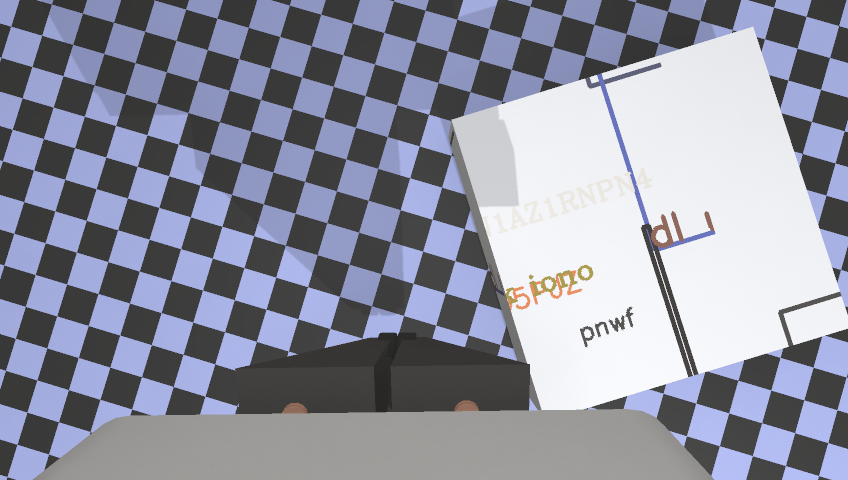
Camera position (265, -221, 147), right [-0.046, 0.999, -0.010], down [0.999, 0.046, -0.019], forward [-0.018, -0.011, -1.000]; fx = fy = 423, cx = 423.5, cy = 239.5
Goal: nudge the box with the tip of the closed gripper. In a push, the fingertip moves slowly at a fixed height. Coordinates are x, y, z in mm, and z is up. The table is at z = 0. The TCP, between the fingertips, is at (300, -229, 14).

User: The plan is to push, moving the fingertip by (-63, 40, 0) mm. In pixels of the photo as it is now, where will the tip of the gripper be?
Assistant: (536, 162)

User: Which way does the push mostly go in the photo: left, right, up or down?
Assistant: up

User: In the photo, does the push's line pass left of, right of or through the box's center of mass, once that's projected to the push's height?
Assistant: Left of it

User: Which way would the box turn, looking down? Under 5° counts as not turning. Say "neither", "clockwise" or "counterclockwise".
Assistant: clockwise
